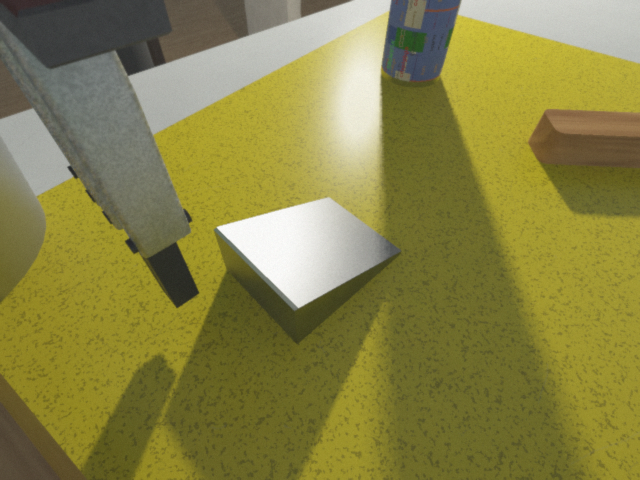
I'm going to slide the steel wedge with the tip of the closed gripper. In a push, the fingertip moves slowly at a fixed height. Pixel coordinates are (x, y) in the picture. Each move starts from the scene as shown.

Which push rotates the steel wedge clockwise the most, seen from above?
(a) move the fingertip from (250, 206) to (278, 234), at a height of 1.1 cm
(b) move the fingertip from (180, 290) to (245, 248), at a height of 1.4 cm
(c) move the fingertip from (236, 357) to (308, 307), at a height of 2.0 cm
(b)
